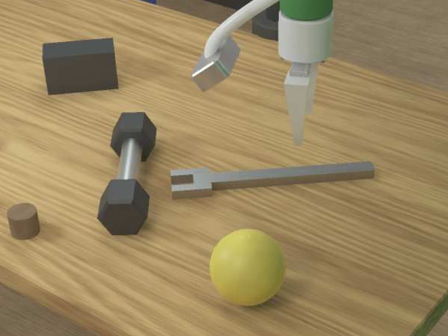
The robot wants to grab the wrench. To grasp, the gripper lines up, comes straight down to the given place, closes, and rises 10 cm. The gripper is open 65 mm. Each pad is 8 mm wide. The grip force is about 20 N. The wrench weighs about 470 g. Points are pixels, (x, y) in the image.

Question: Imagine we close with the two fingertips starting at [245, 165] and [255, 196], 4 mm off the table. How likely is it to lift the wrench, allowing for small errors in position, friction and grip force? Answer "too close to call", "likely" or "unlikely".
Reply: likely
